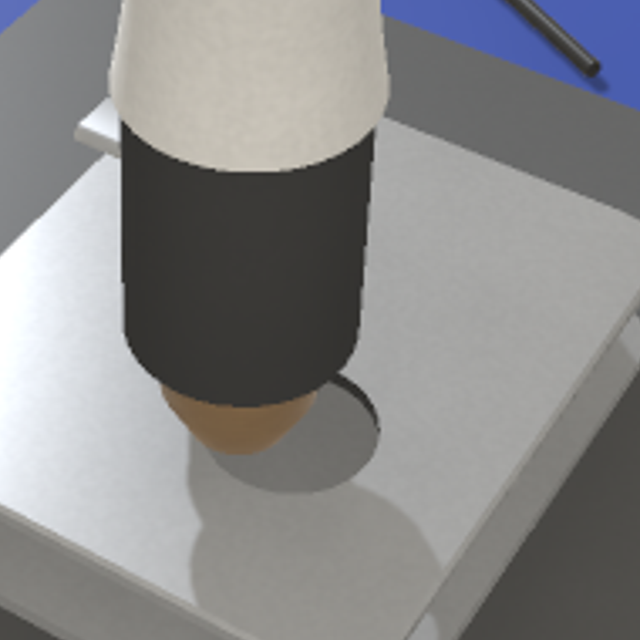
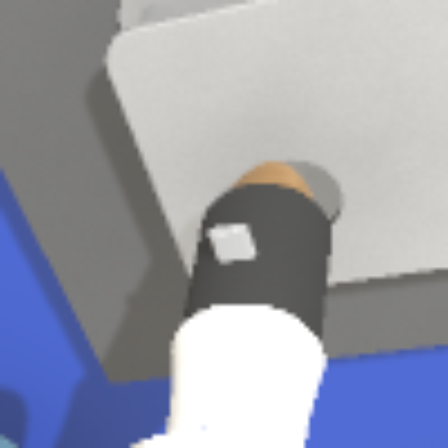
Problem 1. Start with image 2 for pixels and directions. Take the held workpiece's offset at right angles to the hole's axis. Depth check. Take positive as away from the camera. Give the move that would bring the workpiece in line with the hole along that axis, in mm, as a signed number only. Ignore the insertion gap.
+2.8
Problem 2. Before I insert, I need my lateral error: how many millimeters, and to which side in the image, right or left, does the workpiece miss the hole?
3.1 mm, left
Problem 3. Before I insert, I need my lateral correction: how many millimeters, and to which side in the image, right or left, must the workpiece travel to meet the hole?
3.1 mm, right
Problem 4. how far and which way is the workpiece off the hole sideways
3.1 mm left
